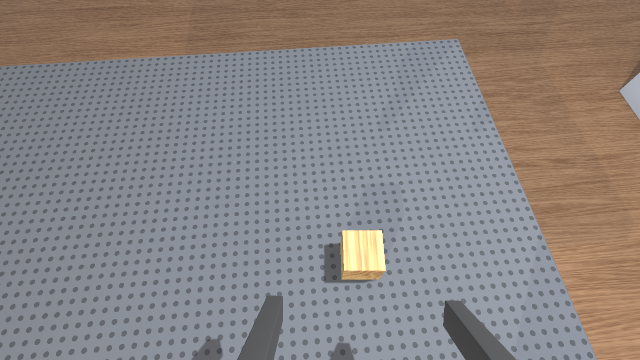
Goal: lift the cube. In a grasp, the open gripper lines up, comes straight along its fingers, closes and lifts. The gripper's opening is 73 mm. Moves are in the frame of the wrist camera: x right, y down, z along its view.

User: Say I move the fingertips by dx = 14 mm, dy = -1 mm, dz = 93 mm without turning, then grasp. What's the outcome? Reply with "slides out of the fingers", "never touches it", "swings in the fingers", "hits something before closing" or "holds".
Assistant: holds
